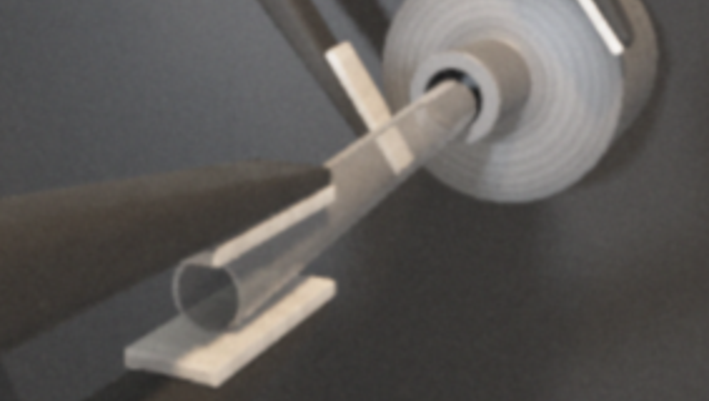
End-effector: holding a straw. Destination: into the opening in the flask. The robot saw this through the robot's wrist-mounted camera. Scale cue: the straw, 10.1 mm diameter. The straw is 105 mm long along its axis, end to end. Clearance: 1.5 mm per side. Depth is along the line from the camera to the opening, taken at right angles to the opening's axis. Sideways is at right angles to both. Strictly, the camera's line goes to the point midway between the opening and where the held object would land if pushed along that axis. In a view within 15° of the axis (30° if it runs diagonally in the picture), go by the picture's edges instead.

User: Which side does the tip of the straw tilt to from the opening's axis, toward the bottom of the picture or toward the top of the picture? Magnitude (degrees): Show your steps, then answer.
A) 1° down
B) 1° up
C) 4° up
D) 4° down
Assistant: Tip at (453, 104)
50 mm back along its center line: (368, 170)
If it were straight, that would be at (367, 146)
The difference has a component of 21.7 px toward the bottom of the picture
At about 6.07 px/mm, that's 21.7 / 6.07 = 3.6 mm
Its back end leans asin(3.6 / 50) = 4° that way, so its tip points toward the top of the picture
Answer: C
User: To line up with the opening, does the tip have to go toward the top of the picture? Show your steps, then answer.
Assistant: Tip at (453, 104), opening at (452, 98)
Gap along the axis ≈ 0.9 mm
Pushed straight in, it lands at (454, 104)
Its miss has a component of 5.5 px toward the bottom of the picture
Scale that way ≈ 4.82 px/mm
Offset = 5.5 / 4.82 = 1.1 mm
Answer: Yes
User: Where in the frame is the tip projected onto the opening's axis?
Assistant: (451, 99)
